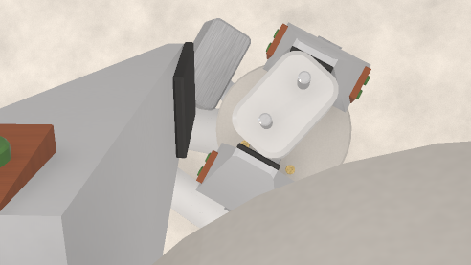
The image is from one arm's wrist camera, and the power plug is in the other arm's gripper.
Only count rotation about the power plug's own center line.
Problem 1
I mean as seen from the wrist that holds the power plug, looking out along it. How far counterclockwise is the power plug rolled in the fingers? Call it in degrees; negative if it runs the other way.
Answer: +14
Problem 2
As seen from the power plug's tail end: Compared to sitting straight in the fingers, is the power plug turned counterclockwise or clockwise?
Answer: Counterclockwise
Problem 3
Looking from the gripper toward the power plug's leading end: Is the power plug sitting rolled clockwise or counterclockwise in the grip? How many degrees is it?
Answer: Counterclockwise, 14 deg
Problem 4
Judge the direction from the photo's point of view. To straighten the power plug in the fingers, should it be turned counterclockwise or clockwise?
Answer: Counterclockwise
